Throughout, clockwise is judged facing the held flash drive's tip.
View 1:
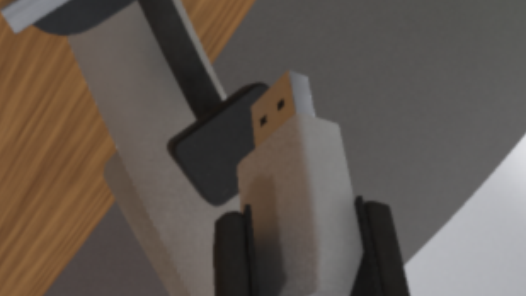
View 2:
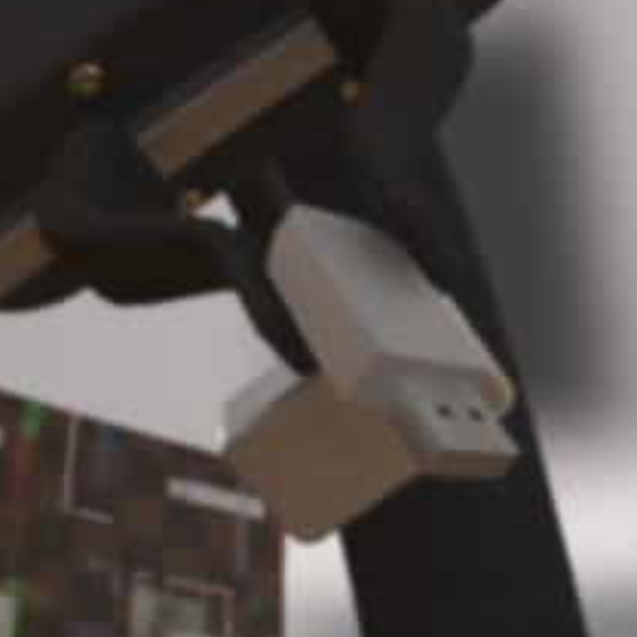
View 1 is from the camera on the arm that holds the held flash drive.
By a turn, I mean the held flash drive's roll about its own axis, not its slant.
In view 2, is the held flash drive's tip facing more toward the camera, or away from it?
toward
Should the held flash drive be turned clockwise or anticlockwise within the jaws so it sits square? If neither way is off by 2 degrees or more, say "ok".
clockwise
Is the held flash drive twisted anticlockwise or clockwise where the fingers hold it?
anticlockwise
